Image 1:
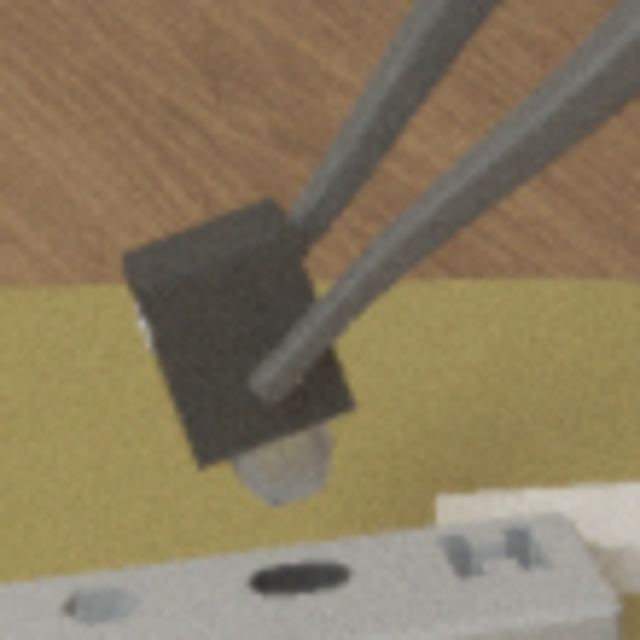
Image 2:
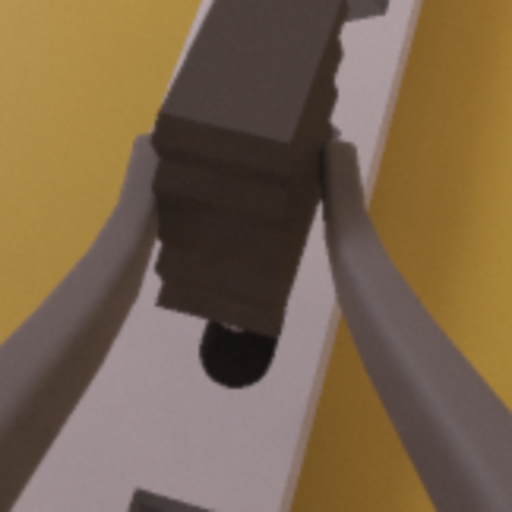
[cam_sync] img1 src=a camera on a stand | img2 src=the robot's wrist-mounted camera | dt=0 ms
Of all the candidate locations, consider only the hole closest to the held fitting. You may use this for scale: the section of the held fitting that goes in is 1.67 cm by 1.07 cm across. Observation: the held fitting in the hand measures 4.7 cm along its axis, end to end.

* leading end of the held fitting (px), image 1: (295, 489)
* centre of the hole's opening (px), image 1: (299, 578)
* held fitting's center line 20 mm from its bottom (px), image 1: (257, 386)
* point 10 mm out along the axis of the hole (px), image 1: (296, 522)
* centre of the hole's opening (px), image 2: (242, 330)
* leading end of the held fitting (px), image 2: (244, 296)
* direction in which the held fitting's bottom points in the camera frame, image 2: [-0.08, 0.77, 0.64]
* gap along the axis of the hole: 0.0158 m
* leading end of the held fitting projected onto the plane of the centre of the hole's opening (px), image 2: (243, 330)
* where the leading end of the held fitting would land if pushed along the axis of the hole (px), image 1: (300, 578)
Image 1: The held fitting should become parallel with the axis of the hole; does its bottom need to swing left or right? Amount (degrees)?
15 deg left
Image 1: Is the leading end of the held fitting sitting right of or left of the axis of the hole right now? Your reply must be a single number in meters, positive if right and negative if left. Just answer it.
+0.0001
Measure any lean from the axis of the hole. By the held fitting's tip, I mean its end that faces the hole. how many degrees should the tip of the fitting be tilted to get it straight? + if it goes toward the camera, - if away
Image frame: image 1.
+6°
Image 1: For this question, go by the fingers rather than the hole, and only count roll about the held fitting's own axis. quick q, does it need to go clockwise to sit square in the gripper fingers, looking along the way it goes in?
no
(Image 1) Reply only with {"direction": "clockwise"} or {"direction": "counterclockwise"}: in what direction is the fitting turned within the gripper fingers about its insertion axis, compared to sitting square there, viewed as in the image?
{"direction": "clockwise"}
